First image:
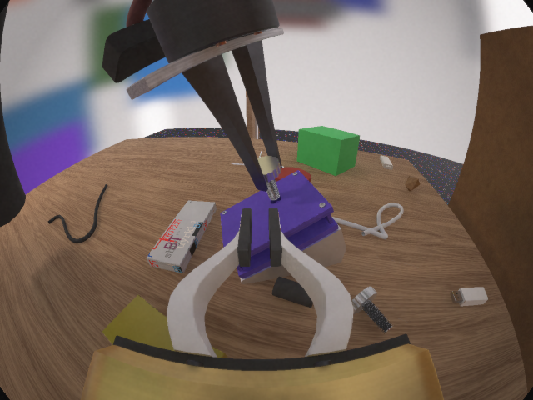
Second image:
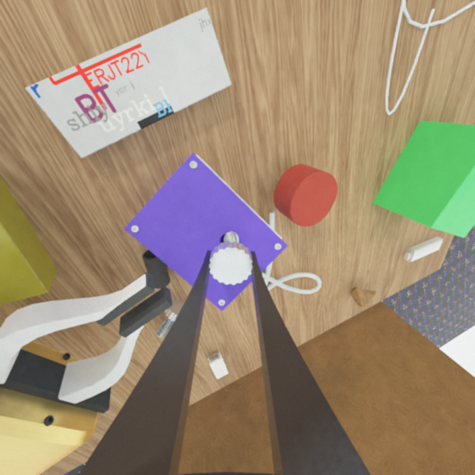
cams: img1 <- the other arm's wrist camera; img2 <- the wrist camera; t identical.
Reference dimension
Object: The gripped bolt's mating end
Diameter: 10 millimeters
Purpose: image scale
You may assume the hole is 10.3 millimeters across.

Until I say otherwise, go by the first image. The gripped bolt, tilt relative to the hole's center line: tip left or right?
Left
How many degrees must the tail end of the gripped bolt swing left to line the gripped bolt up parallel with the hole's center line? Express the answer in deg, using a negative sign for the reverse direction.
7
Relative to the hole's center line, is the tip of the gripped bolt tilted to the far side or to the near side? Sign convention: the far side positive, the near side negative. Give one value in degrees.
12
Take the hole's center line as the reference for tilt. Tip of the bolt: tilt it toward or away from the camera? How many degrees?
Toward, 12°
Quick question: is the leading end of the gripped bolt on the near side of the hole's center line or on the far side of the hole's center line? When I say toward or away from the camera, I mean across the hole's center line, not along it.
Far side
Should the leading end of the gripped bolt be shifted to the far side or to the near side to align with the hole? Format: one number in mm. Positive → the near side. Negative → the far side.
4
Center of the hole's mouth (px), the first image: x=275, y=199
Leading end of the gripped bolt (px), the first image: x=274, y=196
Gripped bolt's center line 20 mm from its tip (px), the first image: x=268, y=180
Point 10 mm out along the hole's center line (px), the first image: x=271, y=191
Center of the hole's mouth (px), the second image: x=227, y=240
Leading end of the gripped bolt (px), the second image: x=231, y=237
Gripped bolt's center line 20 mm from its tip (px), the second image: x=231, y=252
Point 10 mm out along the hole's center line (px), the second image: x=227, y=244
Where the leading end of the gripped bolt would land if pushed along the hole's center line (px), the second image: x=231, y=237
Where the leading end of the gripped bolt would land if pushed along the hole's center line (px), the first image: x=275, y=197
